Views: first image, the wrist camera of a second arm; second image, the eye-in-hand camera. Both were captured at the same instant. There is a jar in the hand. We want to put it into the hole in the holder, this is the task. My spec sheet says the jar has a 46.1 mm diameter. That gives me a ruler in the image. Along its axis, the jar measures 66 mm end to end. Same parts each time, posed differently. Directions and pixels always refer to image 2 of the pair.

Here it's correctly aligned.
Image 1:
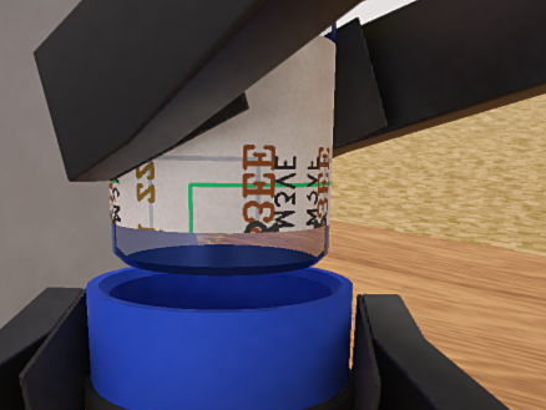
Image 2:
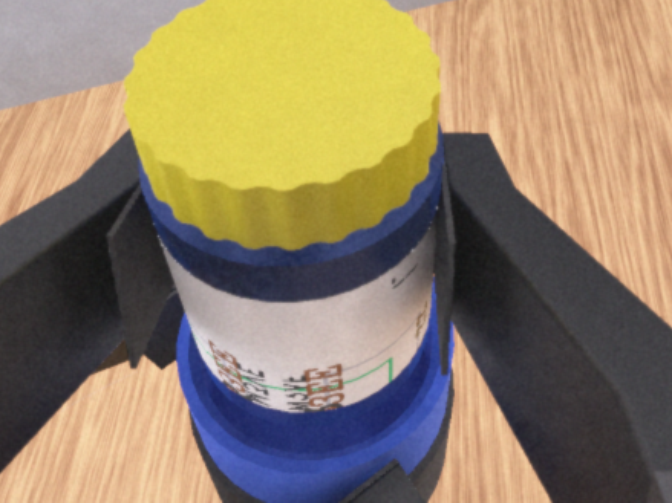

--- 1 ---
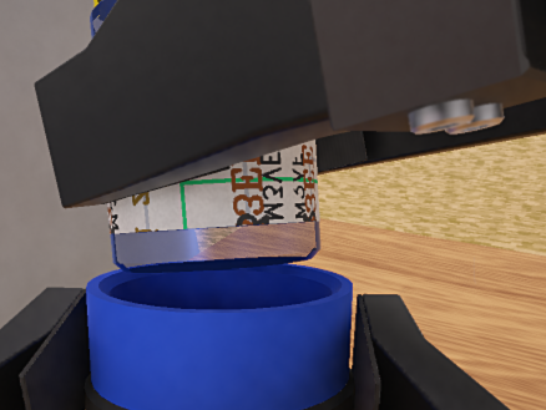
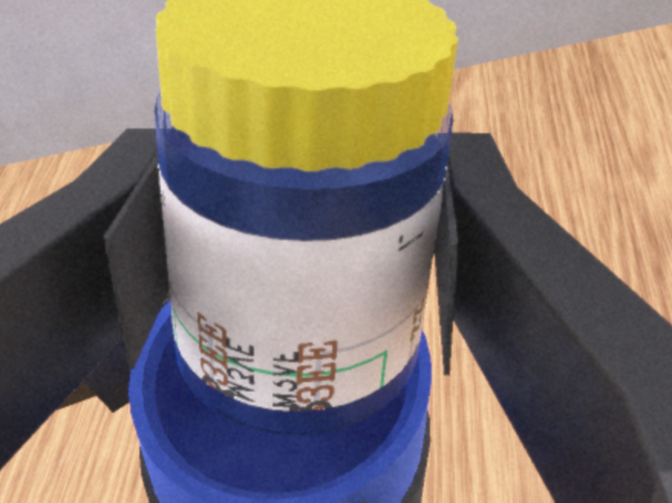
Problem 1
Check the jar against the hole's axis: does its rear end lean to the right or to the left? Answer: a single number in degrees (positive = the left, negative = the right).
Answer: -3.4

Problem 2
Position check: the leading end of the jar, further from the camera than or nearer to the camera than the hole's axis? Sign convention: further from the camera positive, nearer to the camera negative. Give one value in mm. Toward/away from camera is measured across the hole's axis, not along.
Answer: 2.9
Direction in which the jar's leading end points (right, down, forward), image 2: [-0.08, 0.85, 0.52]

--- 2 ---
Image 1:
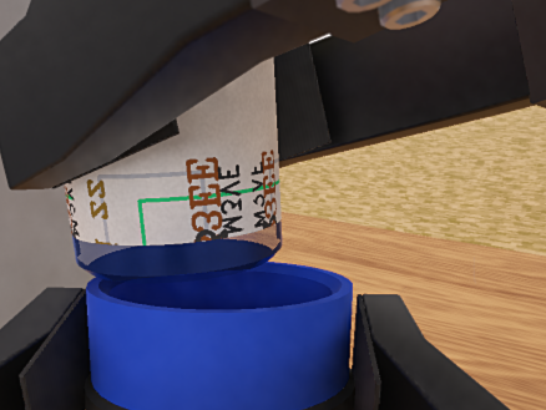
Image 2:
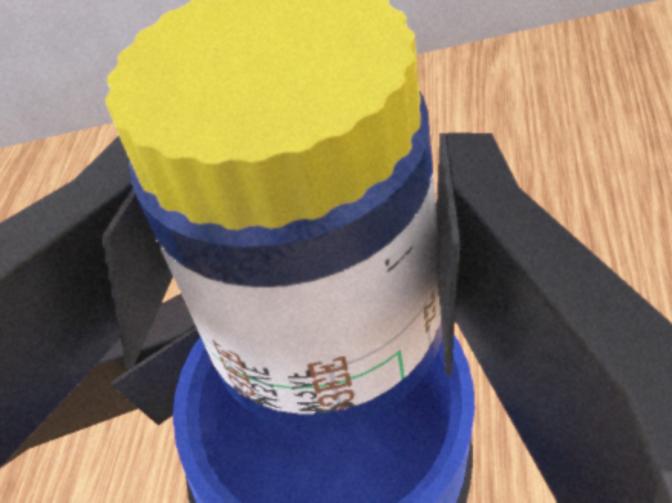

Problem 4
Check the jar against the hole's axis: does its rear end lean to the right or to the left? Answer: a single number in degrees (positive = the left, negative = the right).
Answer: 5.7

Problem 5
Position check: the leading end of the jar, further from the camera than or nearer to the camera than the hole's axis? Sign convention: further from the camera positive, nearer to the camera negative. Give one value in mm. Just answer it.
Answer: 11.9
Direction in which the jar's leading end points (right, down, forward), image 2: [0.11, 0.74, 0.66]

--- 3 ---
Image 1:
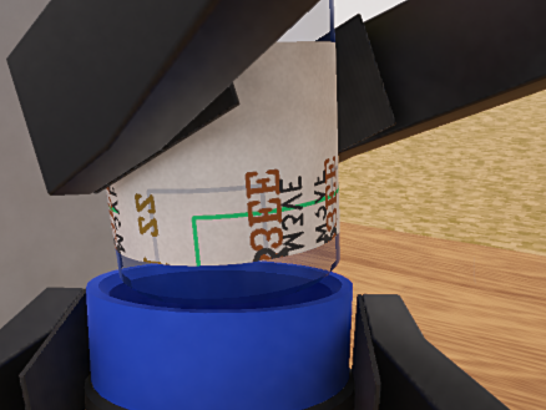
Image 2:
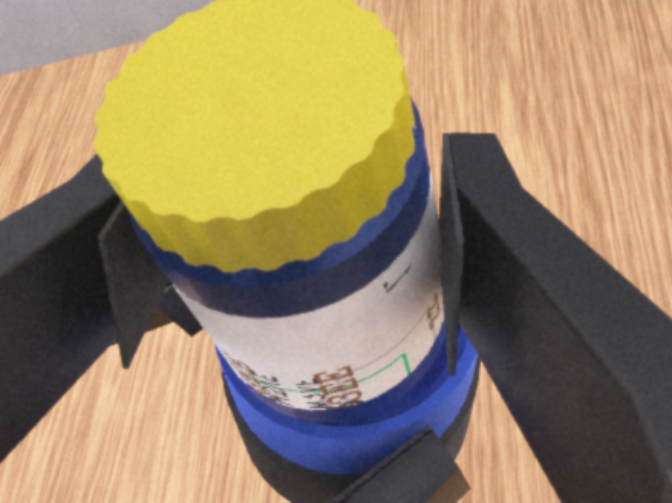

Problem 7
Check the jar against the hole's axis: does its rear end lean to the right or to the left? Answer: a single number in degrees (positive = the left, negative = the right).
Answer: 8.3

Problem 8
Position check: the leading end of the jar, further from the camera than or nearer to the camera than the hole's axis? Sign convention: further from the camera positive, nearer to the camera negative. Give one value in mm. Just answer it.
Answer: -3.8
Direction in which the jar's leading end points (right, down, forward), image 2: [0.15, 0.64, 0.75]

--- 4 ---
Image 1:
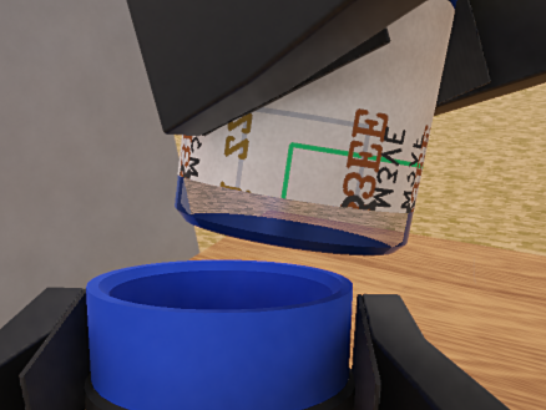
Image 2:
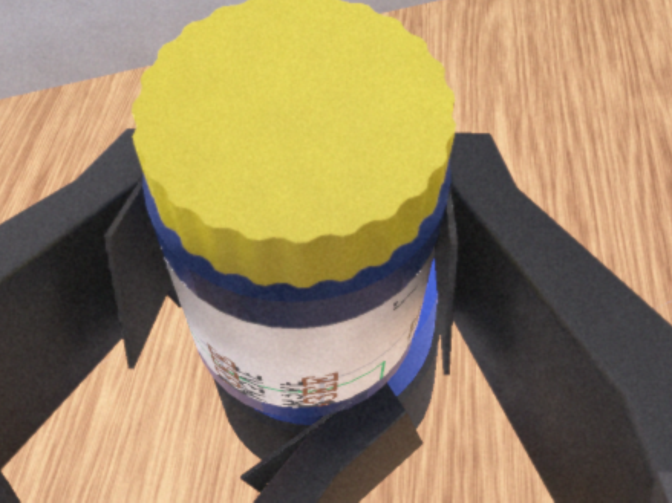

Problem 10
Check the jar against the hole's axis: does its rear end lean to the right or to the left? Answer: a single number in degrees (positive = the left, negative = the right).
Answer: -2.3

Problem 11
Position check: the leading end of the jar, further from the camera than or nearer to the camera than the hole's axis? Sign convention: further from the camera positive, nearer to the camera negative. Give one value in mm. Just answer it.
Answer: -17.2
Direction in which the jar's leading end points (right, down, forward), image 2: [-0.05, 0.61, 0.79]
